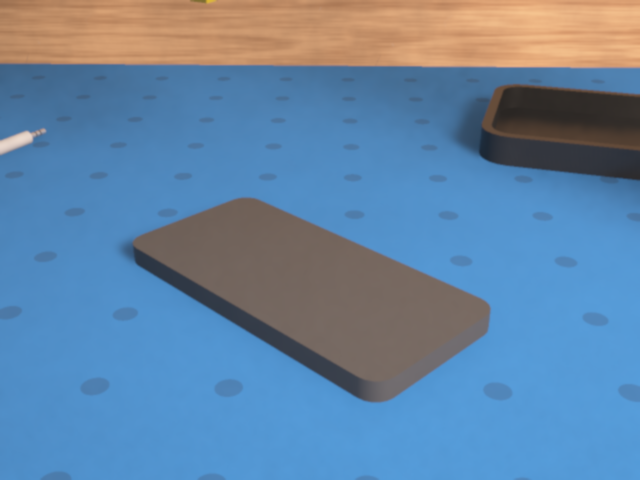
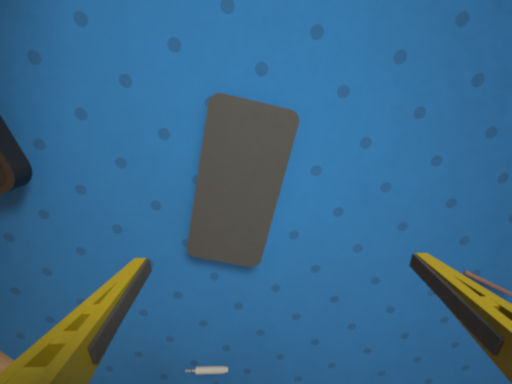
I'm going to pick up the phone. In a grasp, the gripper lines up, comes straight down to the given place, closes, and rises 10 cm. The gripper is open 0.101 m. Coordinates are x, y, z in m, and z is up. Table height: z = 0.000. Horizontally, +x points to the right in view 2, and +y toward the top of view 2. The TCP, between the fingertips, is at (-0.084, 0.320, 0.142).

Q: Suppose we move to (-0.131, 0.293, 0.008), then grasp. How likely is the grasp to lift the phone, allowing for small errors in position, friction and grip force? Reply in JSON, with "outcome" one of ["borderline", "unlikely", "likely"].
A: {"outcome": "unlikely"}
